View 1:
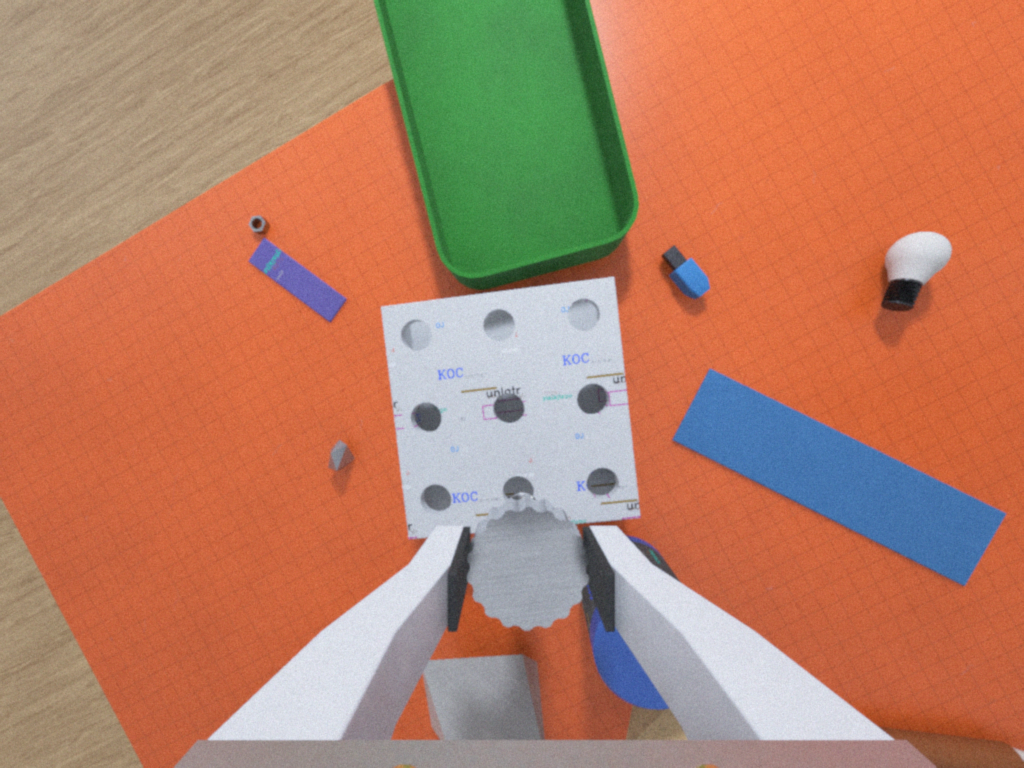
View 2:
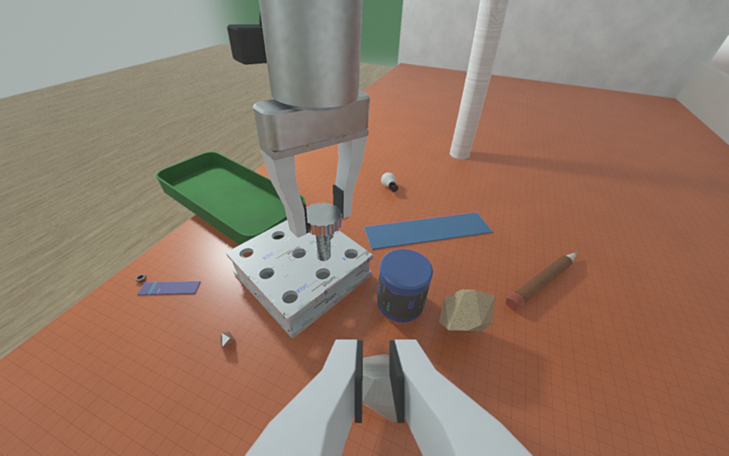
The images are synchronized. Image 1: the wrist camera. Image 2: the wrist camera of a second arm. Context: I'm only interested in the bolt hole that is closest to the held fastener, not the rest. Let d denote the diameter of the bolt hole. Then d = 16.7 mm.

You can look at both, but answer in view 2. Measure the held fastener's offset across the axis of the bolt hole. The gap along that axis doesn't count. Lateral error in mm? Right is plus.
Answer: 3 mm
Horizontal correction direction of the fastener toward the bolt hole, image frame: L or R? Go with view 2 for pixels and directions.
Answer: L
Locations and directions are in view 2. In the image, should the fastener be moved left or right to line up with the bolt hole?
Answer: Left
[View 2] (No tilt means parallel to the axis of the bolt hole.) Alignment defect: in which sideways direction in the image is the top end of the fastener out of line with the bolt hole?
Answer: Right
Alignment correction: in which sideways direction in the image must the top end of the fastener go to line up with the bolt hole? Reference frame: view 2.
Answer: Left
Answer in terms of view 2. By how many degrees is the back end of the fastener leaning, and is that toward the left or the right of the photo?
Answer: 2°, toward the right.
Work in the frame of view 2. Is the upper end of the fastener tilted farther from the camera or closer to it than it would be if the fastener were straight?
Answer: farther
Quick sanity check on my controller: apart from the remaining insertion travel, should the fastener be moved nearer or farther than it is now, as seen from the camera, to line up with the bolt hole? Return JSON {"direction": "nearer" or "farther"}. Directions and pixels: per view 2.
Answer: {"direction": "nearer"}
